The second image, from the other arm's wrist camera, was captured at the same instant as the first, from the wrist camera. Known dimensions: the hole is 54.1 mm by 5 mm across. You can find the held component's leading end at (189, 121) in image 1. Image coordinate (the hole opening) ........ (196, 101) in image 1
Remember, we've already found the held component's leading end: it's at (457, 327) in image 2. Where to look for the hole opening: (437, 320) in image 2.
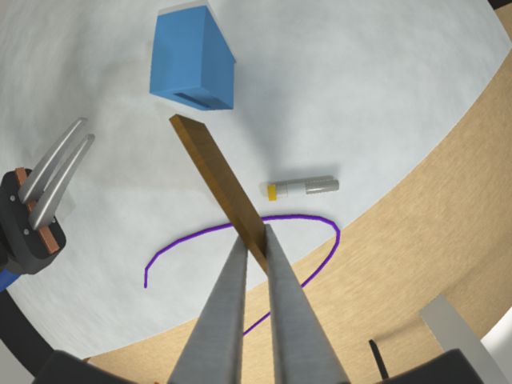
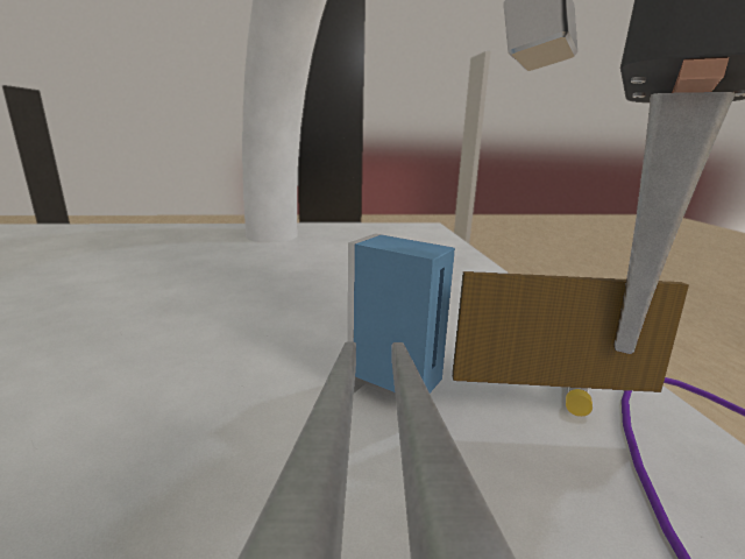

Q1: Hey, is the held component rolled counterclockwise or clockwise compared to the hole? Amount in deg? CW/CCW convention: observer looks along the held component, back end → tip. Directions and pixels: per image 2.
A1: Clockwise, 4 deg

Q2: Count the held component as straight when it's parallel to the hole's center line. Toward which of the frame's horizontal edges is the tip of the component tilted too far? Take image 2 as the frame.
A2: Toward the bottom edge

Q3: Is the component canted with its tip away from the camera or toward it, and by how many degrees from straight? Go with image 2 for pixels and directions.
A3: Tip toward the camera, 28°

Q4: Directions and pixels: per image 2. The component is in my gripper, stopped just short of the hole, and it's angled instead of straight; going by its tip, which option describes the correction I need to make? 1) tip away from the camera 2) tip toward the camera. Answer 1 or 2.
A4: 1

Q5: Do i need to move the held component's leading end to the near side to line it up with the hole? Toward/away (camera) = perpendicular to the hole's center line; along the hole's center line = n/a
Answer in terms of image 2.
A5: No

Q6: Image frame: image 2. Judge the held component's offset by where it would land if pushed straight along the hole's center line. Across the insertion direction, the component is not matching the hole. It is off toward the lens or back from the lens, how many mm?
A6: Toward the lens, 3.7 mm.
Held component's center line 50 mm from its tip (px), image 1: (232, 193)
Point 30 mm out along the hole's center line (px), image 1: (196, 151)
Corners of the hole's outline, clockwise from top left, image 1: (172, 93), (181, 92), (213, 107), (206, 107)
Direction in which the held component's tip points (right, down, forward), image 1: [-0.50, -0.84, -0.19]
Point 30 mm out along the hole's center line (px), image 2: (498, 336)
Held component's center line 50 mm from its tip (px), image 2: (564, 333)
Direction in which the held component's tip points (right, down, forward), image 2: [-1.00, -0.05, 0.02]
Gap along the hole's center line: 11.8 mm
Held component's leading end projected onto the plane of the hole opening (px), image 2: (434, 321)
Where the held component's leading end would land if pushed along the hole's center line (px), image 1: (190, 102)
